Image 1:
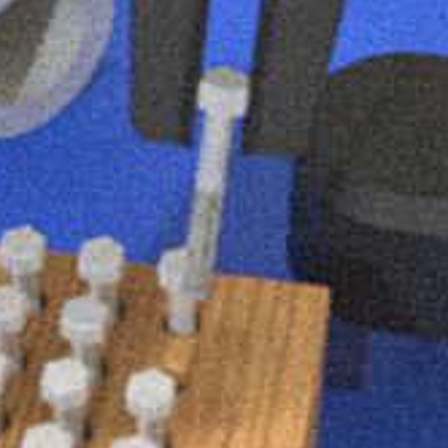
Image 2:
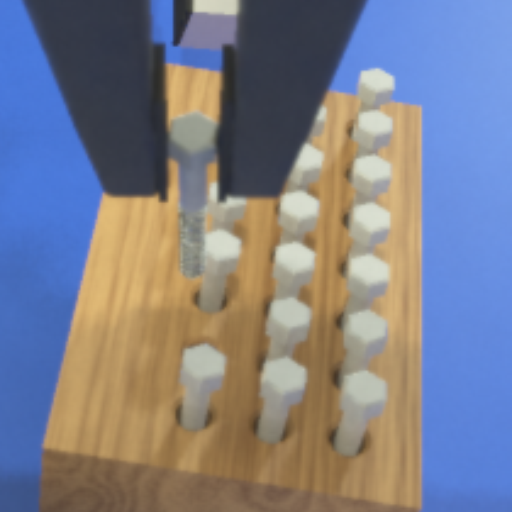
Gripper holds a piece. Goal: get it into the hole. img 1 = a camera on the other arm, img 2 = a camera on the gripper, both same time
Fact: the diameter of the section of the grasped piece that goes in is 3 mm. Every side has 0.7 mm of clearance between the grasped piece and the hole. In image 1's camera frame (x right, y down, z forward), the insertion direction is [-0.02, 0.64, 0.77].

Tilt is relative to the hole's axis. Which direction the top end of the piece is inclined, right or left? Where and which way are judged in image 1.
It is inclined to the right.
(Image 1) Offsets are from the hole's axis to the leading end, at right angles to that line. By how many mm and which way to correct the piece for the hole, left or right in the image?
3.0 mm left
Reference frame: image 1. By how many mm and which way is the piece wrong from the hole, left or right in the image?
3.0 mm right
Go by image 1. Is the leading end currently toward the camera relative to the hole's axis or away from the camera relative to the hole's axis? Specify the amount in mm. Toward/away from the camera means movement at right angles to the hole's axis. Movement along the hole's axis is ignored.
toward, 0.3 mm
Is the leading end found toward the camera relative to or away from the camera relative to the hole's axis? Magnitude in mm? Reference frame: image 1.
toward, 0.3 mm
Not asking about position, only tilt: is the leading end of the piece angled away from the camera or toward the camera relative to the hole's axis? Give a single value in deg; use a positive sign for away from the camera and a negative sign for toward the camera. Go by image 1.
-11
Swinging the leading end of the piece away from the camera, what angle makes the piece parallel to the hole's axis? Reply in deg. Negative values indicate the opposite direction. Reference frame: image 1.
11
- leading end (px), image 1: x=194, y=292
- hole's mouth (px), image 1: x=167, y=380
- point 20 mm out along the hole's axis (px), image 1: x=165, y=256
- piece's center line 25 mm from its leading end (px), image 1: x=224, y=85
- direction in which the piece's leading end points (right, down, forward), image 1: [-0.14, 0.78, 0.62]
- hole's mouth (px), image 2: x=202, y=352
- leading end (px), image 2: x=192, y=268
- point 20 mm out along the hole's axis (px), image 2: x=224, y=238
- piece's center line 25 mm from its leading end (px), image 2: x=193, y=135
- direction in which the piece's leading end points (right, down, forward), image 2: [-0.02, 0.51, 0.86]
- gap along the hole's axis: 14.7 mm
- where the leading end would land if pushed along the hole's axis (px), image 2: x=178, y=350
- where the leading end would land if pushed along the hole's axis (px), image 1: x=193, y=382
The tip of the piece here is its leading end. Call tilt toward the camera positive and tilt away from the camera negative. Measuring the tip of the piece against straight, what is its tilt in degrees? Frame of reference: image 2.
-13°
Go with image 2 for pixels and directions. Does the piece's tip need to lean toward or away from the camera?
It needs to lean toward the camera.
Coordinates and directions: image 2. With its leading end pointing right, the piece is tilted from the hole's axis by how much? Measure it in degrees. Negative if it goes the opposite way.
4
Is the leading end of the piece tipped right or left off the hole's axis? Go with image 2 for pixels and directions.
right
